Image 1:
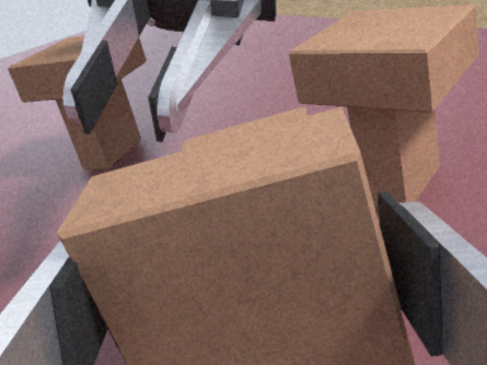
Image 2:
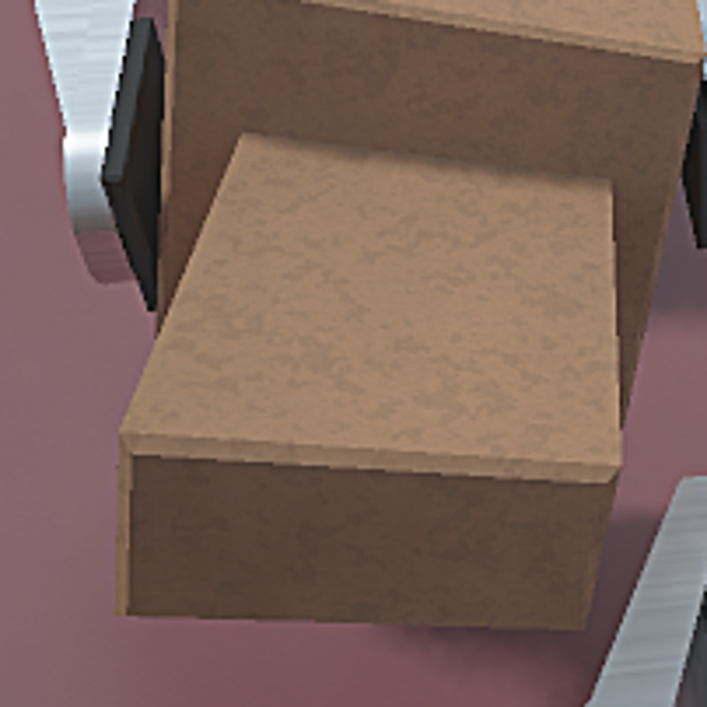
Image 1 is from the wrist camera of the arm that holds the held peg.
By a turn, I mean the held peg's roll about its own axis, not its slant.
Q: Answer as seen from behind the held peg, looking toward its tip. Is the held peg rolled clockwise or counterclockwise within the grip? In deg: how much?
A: counterclockwise, 13°

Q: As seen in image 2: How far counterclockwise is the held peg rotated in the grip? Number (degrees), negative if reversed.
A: -13

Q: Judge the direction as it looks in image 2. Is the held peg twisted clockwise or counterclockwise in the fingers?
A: clockwise
